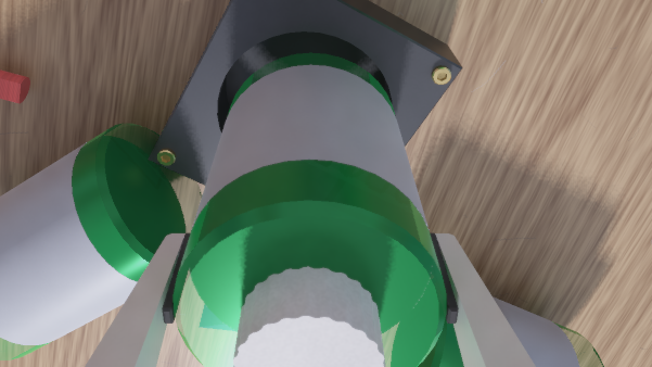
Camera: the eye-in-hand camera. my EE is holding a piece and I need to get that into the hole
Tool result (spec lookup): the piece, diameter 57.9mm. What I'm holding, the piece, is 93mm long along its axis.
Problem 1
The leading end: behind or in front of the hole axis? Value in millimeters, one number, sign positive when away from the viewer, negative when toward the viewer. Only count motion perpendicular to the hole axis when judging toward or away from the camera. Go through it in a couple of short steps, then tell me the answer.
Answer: Leading end at (311, 128), hole at (304, 114)
Gap along the axis ≈ 3.6 mm
Pushed straight in, it lands at (311, 123)
Its miss has a component of 8.8 px away from the viewer
Scale that way ≈ 2.51 px/mm
Offset = 8.8 / 2.51 = 3.5 mm
=> +3.5
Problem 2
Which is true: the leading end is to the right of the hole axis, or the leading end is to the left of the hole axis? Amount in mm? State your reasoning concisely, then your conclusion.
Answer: Leading end at (311, 128), hole at (304, 114)
Gap along the axis ≈ 3.6 mm
Pushed straight in, it lands at (311, 123)
Its miss has a component of 6.8 px to the right
Scale that way ≈ 2.84 px/mm
Offset = 6.8 / 2.84 = 2.4 mm
=> right, 2.4 mm
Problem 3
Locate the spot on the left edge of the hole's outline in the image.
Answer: (217, 114)
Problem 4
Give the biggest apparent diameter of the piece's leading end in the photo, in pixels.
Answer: 155 px
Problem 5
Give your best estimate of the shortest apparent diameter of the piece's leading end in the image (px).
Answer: 135 px
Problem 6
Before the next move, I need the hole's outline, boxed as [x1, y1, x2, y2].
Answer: [217, 32, 392, 187]
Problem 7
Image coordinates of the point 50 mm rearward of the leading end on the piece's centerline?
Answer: (310, 222)
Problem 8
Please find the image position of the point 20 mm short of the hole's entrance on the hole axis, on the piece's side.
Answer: (304, 144)
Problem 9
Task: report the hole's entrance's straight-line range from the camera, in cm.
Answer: 19.0 cm
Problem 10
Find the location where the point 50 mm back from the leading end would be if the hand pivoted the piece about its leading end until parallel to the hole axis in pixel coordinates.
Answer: (312, 222)
